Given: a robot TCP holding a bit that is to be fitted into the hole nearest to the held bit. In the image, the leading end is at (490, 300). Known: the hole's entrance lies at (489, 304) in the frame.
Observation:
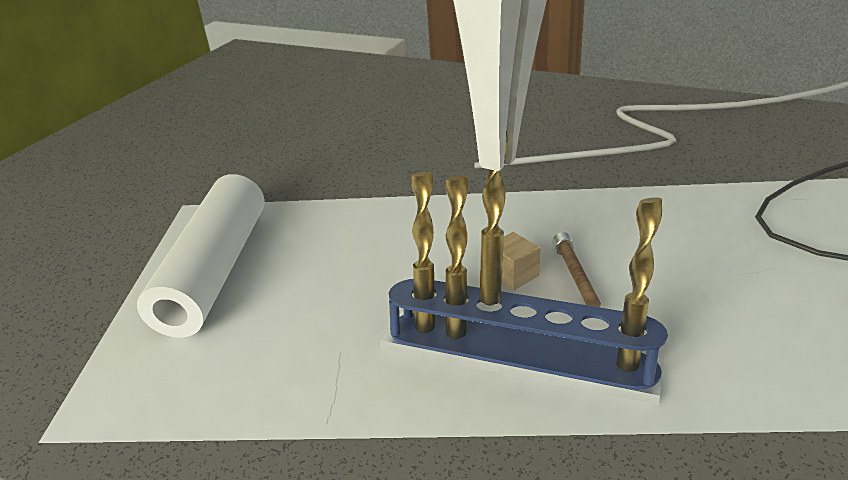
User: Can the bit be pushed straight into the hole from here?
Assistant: Yes. It's lined up and straight, so push it straight in.
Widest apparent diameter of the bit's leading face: 17 px
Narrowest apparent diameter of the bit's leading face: 9 px
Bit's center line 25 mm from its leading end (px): (491, 255)
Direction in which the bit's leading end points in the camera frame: [0.01, 0.89, 0.45]
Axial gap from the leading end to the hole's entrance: 2.3 mm
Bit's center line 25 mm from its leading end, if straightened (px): (491, 255)
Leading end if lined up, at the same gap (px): (489, 300)
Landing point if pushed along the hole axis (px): (490, 305)
